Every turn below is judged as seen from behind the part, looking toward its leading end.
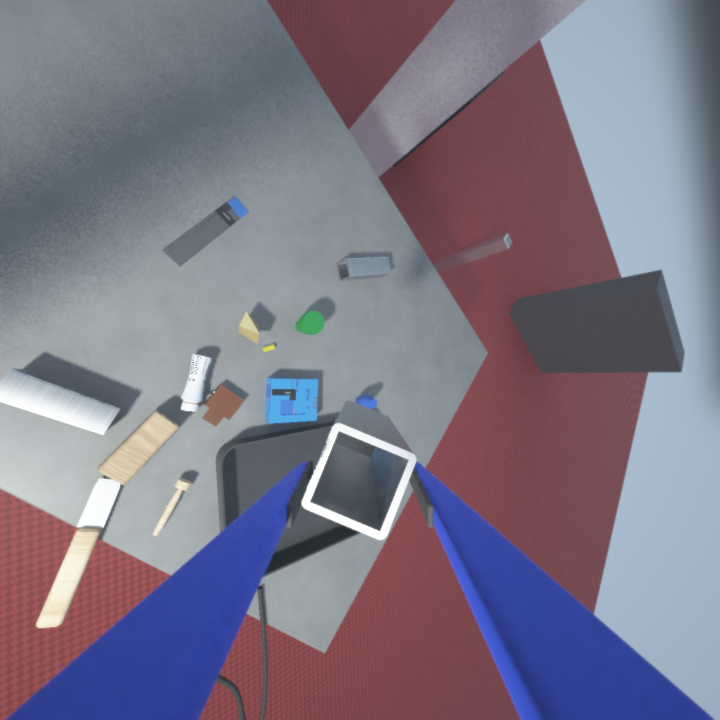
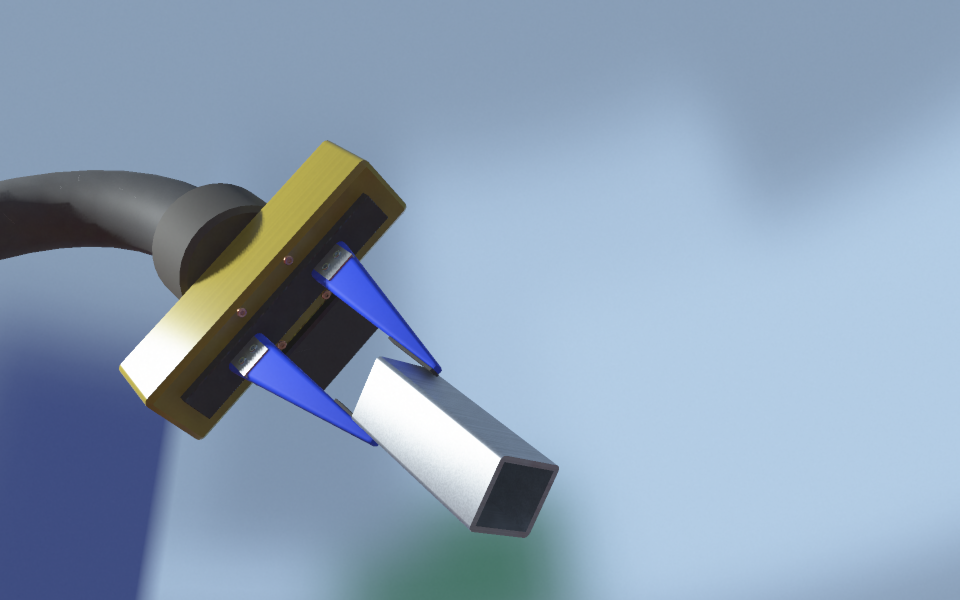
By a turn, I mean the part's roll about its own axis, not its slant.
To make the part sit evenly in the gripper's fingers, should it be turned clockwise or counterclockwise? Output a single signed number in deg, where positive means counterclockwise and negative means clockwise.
22
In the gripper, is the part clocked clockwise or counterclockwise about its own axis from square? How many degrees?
22° clockwise
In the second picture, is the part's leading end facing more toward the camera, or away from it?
Toward
